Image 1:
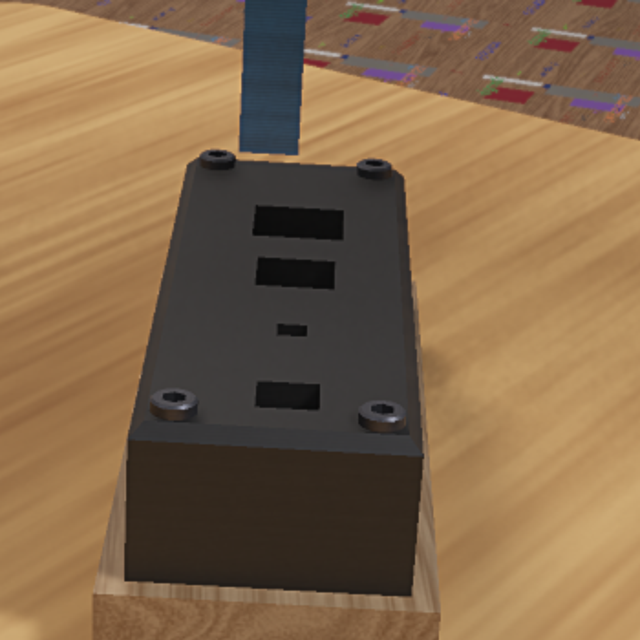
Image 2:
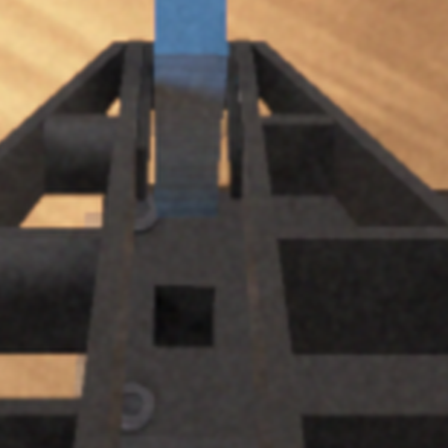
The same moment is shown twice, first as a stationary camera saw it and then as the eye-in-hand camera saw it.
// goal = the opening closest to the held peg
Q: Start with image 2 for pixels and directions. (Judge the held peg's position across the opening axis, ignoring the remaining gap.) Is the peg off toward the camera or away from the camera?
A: away from the camera
